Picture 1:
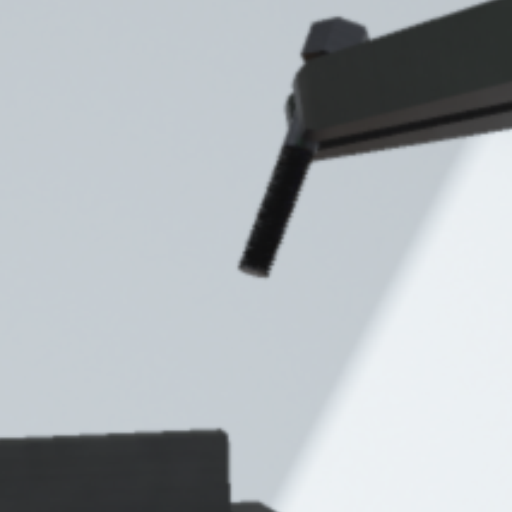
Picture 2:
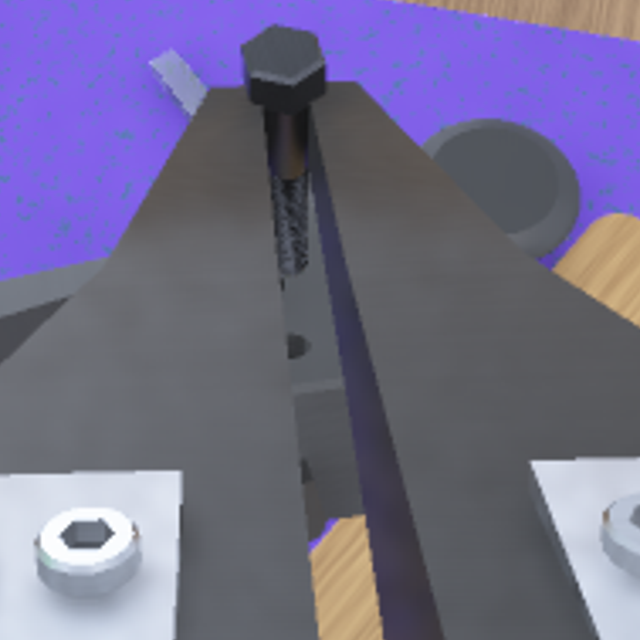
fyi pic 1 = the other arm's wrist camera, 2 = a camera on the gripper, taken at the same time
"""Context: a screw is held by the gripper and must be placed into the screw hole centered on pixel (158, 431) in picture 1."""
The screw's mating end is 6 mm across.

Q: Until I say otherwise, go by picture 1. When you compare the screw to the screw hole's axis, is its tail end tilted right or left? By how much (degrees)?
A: Right, 22 deg
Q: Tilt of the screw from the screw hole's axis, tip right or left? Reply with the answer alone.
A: Left
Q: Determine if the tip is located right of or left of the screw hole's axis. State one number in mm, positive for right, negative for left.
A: 17.4
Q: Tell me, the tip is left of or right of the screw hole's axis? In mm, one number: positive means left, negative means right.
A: -17.4
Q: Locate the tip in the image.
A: (252, 272)
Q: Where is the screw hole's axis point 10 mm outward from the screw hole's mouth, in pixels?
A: (156, 376)
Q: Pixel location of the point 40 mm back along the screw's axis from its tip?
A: (336, 46)
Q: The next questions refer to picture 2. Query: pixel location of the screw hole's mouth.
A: (289, 346)
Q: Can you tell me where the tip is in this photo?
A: (287, 261)
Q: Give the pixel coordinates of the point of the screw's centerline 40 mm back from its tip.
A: (283, 67)
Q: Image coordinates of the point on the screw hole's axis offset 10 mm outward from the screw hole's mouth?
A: (287, 294)
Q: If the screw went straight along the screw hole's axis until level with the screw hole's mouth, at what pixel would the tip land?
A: (292, 415)
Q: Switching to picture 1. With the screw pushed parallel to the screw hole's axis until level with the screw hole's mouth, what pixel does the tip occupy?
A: (257, 427)
